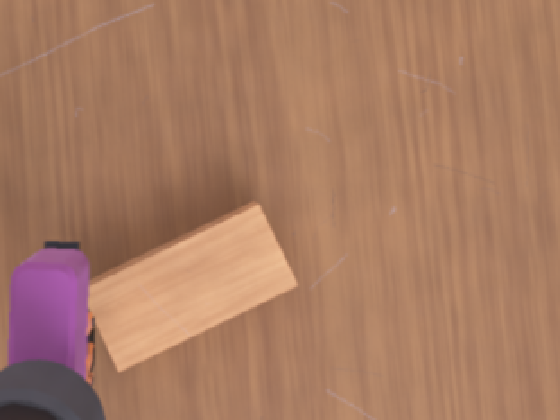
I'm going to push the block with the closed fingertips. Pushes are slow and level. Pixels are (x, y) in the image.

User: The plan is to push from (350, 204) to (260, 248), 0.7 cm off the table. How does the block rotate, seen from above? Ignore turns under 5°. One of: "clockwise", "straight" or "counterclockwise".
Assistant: straight
